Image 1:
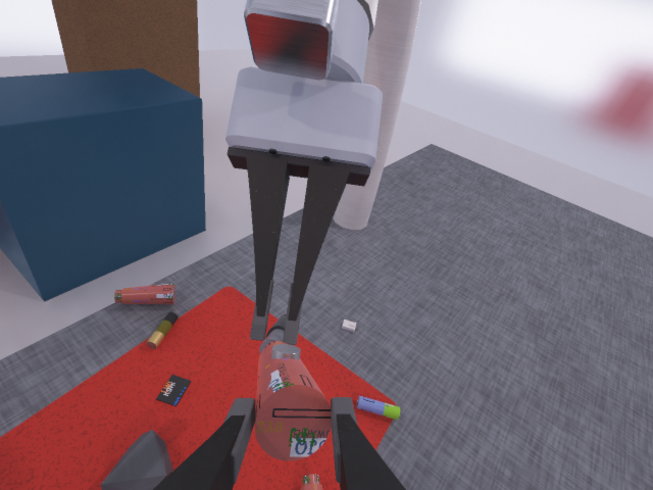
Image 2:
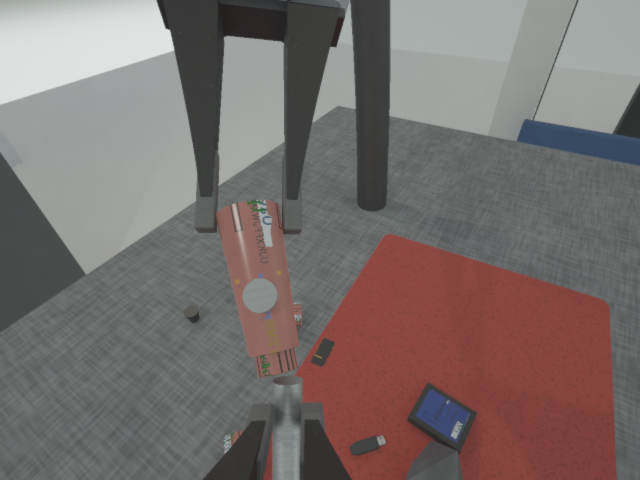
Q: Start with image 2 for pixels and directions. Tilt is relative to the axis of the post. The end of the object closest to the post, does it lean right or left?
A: It leans right.

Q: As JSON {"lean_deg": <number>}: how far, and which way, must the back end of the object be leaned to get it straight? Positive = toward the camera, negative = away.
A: {"lean_deg": 9}

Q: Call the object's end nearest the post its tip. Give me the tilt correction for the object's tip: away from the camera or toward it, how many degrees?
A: Away from the camera, 9°

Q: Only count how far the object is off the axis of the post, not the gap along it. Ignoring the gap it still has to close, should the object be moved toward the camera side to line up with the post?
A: Yes

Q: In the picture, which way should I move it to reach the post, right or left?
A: right

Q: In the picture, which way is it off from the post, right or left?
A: left
